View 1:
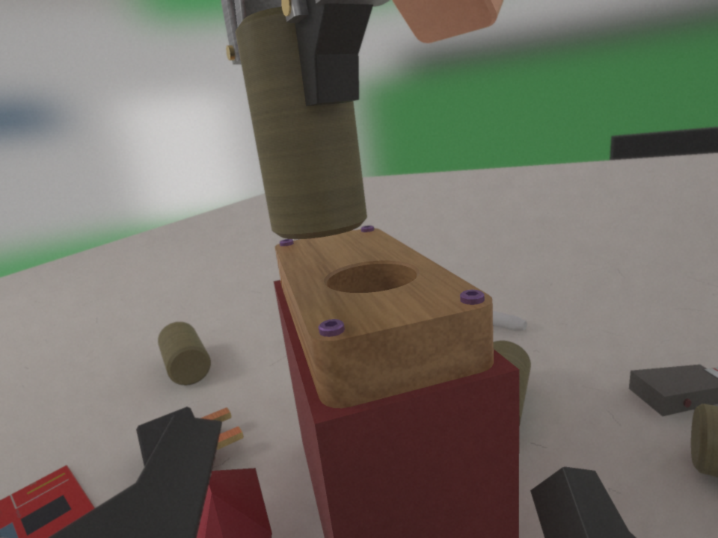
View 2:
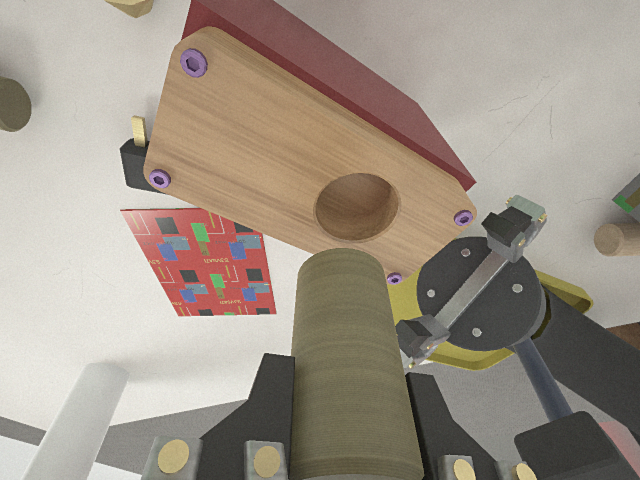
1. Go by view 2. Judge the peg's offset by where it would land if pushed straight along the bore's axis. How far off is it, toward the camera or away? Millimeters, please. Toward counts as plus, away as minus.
-12.0 mm
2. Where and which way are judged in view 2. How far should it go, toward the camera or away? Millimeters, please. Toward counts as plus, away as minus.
+12.0 mm
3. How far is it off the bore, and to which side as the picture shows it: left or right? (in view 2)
8.4 mm to the left
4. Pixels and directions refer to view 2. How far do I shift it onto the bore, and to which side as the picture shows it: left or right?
8.4 mm to the right
